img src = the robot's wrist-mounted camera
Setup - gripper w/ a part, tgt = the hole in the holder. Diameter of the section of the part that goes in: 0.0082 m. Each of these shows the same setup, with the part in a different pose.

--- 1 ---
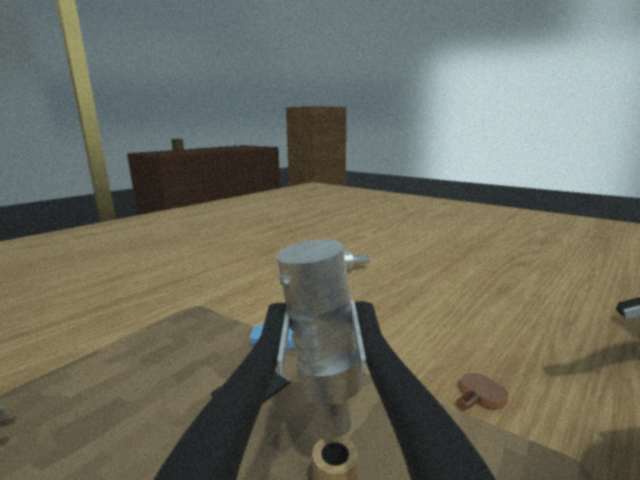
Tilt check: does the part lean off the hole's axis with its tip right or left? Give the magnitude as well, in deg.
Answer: right, 8 degrees
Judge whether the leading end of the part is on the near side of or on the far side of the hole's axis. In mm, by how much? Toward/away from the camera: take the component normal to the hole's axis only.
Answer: far side, 0.3 mm
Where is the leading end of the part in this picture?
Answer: (339, 427)
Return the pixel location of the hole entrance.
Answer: (335, 453)
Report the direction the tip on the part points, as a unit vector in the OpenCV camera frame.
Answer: [0.15, 0.94, 0.30]
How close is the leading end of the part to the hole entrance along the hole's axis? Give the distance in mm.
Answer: 10.5 mm

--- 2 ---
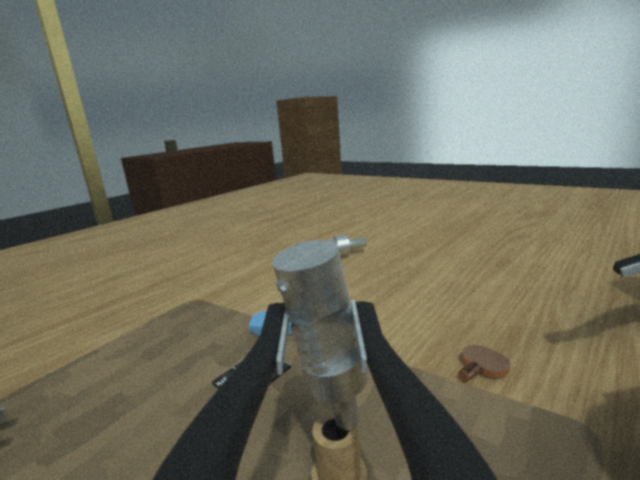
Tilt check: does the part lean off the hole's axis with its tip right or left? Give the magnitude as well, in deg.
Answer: right, 8 degrees
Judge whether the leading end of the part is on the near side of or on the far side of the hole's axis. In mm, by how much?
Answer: far side, 1.1 mm
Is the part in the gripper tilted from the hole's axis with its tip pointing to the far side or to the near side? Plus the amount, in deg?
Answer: far side, 2 degrees
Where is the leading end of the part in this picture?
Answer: (348, 420)
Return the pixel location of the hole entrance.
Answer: (335, 429)
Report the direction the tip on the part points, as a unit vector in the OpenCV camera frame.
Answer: [0.22, 0.91, 0.35]
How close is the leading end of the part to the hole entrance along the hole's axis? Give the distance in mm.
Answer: 2.1 mm
